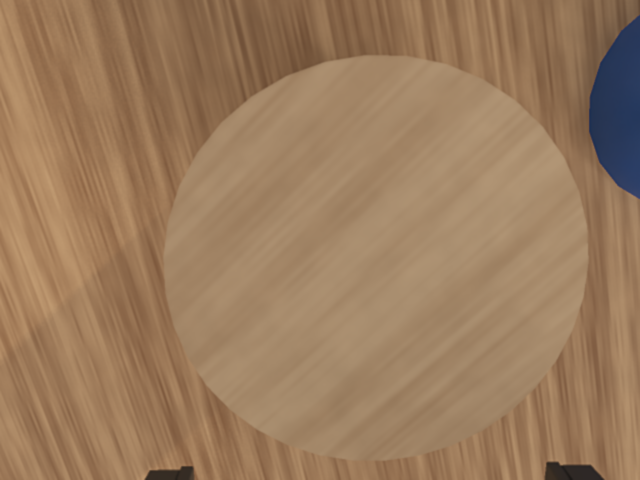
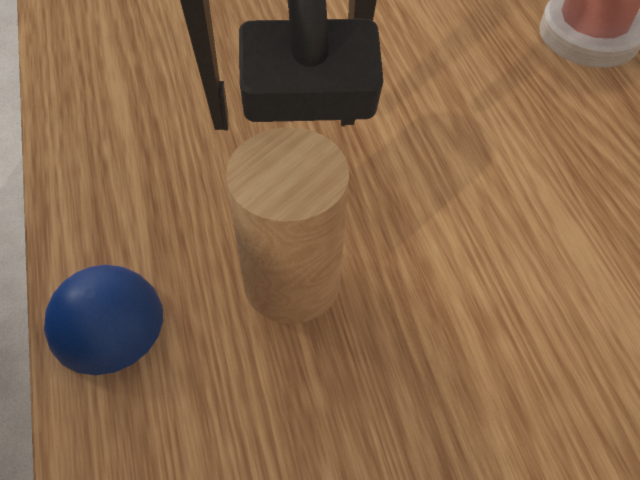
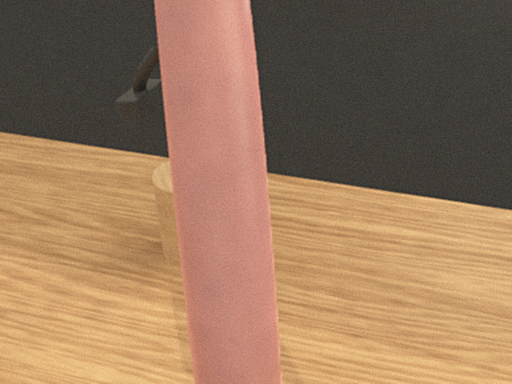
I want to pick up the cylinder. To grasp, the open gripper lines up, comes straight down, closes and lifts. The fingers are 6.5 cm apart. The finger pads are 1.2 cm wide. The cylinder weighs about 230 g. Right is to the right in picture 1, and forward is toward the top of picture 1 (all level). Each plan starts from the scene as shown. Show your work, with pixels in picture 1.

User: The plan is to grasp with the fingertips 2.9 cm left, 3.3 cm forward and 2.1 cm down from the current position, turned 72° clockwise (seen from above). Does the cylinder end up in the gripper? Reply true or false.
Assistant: Open fingertips: (162, 137) and (276, 416)
Their height above the table: 8.5 cm
Way in: clear.
The fingers overlap it by 2.8 cm from their tips.
They meet a corner or a slope.
That's too steep for friction to hold.
Answer: false

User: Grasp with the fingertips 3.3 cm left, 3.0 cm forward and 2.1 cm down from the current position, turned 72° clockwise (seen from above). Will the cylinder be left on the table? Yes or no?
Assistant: Open fingertips: (143, 149) and (259, 426)
Their height above the table: 8.5 cm
Way in: clear.
The fingers overlap it by 2.8 cm from their tips.
They meet a corner or a slope.
That's too steep for friction to hold.
Answer: Yes
